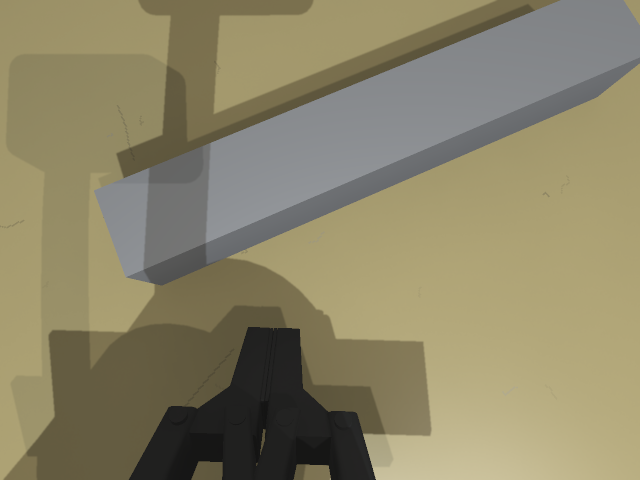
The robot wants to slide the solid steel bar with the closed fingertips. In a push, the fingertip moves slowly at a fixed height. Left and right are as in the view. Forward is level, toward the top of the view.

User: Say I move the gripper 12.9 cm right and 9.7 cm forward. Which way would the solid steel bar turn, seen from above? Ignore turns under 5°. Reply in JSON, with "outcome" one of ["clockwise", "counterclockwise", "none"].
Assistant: {"outcome": "none"}

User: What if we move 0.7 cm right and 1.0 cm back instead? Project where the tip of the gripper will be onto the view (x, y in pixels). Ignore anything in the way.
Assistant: (294, 374)
